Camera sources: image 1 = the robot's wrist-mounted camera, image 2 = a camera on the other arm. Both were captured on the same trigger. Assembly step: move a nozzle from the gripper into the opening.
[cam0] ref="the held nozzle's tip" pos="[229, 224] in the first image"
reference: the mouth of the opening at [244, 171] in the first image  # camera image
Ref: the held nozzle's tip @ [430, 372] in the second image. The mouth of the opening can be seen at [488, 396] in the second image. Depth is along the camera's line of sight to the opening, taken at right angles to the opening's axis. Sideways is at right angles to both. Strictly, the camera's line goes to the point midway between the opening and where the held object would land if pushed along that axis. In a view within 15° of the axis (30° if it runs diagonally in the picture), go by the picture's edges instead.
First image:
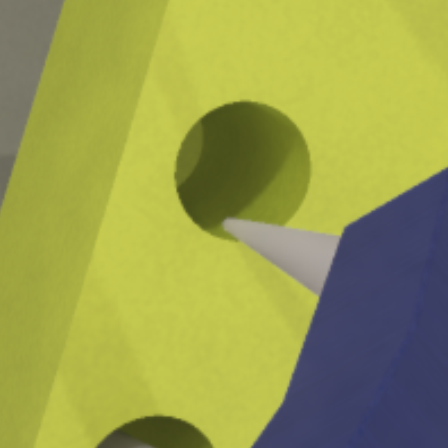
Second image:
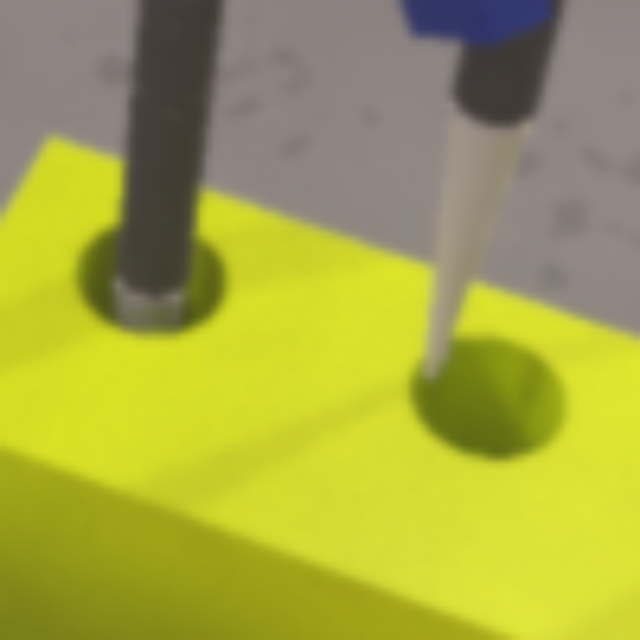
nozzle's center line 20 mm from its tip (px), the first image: [305, 255]
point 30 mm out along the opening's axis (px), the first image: [367, 211]
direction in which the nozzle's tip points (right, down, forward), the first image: [-0.52, -0.10, 0.85]
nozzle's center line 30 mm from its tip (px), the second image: [486, 137]
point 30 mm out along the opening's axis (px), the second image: [549, 162]
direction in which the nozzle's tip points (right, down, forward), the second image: [-0.03, 0.65, 0.76]
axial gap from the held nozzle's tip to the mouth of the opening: 0.4 mm
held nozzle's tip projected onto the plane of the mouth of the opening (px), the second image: [430, 375]
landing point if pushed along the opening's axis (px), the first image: [228, 223]
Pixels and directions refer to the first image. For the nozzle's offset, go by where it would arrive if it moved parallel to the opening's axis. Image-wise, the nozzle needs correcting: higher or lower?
Higher
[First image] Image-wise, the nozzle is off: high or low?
Low
